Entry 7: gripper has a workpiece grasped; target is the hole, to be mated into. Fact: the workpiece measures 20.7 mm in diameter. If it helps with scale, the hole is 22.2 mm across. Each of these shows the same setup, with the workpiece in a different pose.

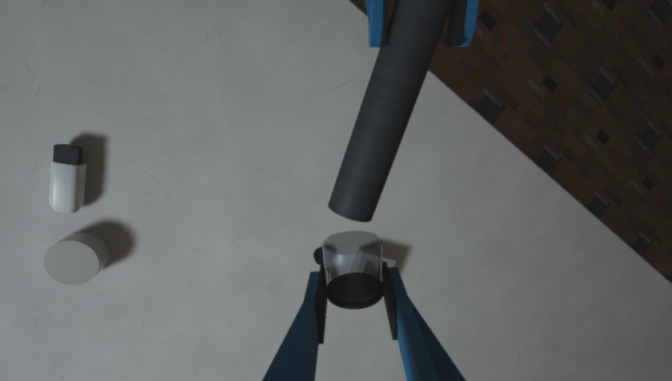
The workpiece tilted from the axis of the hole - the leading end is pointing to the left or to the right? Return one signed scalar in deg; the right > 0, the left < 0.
-22
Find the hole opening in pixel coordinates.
[352, 241]
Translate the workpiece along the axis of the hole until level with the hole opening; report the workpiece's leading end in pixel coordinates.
[350, 228]

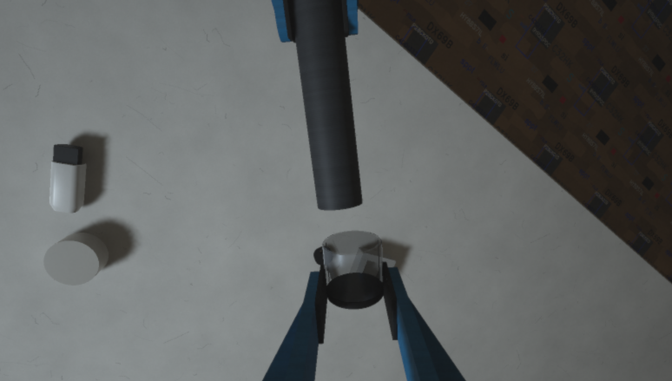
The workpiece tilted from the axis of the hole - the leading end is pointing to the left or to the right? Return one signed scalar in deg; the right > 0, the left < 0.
+3
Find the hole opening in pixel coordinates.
[352, 241]
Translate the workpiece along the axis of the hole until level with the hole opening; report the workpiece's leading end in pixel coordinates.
[341, 226]
